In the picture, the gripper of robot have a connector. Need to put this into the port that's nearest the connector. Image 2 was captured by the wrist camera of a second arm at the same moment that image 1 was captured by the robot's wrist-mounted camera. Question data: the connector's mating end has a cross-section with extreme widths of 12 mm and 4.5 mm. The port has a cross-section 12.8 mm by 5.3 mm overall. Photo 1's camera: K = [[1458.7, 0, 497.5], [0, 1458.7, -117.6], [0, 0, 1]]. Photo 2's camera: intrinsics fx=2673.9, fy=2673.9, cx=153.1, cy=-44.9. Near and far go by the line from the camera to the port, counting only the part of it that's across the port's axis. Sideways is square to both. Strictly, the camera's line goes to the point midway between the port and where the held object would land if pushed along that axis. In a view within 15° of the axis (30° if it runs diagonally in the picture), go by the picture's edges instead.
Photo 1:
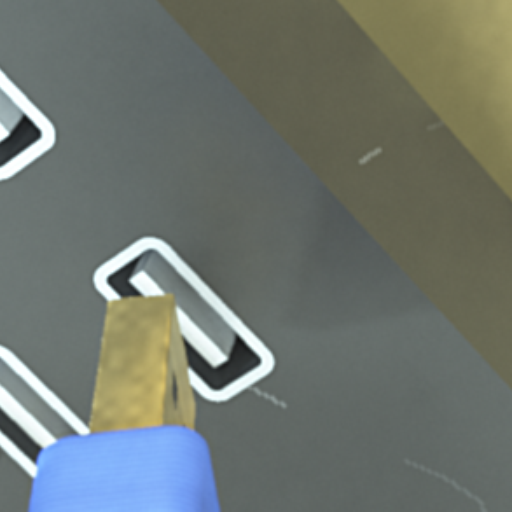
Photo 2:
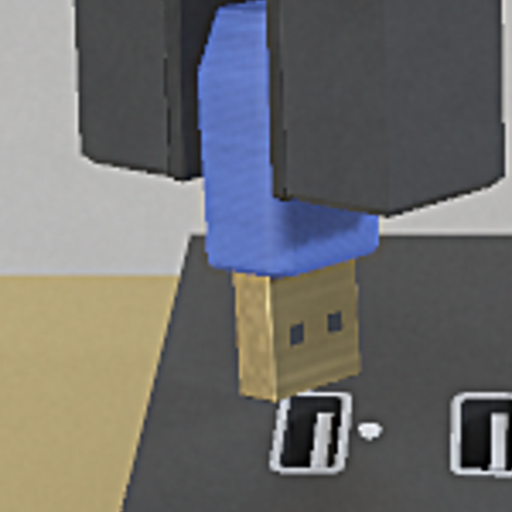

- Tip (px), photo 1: (153, 353)
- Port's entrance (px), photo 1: (184, 320)
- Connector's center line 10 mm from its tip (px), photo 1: (140, 475)
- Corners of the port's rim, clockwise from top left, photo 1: (101, 279), (153, 244), (266, 361), (215, 394)
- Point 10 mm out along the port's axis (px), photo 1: (145, 412)
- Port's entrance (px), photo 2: (311, 431)
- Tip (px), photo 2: (301, 385)
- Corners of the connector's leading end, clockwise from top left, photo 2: (239, 396), (325, 367), (361, 374), (275, 403)
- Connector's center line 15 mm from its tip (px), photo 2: (292, 226)
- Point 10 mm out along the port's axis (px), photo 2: (307, 338)
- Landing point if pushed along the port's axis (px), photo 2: (304, 440)
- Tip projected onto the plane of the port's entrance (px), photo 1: (176, 301)
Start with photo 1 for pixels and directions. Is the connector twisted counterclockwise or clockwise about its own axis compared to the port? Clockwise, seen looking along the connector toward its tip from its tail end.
Clockwise
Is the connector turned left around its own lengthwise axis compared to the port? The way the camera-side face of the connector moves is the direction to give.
No
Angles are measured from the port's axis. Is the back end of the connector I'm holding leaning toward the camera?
No.
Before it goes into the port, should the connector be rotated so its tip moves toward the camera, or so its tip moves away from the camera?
It should be rotated so its tip moves away from the camera.
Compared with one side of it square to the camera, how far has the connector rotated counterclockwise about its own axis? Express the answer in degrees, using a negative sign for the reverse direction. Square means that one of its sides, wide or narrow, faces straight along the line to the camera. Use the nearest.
+12
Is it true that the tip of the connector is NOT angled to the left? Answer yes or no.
no
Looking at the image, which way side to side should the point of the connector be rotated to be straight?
Right
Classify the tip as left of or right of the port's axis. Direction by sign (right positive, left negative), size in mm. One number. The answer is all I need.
-1
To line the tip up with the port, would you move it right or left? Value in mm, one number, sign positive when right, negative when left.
+1
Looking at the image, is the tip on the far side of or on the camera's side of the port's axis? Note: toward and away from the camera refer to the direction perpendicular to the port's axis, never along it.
Camera's side
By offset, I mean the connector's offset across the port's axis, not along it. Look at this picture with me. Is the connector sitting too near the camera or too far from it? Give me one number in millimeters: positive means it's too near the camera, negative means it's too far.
+1 mm
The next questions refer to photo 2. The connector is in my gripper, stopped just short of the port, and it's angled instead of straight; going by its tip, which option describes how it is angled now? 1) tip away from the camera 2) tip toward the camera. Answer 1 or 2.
2
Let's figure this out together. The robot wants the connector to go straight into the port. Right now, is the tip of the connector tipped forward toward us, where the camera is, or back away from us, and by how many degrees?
Forward toward us, 15 degrees.
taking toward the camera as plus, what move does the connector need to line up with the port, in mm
-2 mm
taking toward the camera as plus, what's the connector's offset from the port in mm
+2 mm
